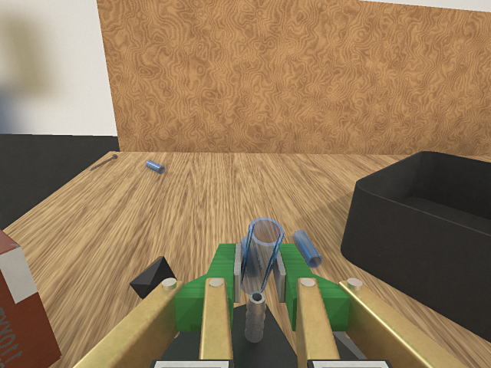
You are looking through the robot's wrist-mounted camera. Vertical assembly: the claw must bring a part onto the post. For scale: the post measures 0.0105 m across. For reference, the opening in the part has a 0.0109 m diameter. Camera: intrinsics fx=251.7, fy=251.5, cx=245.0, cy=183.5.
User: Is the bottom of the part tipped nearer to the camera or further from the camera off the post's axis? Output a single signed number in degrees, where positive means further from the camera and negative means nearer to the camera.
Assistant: 18
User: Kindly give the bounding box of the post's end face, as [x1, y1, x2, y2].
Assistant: [249, 290, 264, 303]
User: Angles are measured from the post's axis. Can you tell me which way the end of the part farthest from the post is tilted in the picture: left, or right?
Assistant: Right
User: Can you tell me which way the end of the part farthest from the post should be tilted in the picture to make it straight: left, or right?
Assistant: Left
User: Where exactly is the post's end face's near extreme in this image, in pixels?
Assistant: (256, 303)
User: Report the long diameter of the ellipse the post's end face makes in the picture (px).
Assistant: 16 px
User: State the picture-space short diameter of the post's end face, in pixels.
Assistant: 12 px
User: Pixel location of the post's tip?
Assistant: (257, 297)
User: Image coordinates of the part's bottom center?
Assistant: (252, 281)
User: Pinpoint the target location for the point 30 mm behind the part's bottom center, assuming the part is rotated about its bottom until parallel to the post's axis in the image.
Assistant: (256, 229)
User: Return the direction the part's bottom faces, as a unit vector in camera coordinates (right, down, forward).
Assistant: [-0.11, 0.74, 0.66]
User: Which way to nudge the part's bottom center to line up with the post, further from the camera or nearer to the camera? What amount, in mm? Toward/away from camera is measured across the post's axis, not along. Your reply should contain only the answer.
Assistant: Further, 4.3 mm
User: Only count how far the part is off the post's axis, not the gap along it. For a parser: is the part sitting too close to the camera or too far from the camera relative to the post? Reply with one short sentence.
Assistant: It is too close to the camera.
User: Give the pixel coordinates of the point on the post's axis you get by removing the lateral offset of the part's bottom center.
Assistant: (258, 275)
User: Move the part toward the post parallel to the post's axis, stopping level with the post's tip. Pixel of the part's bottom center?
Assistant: (250, 303)
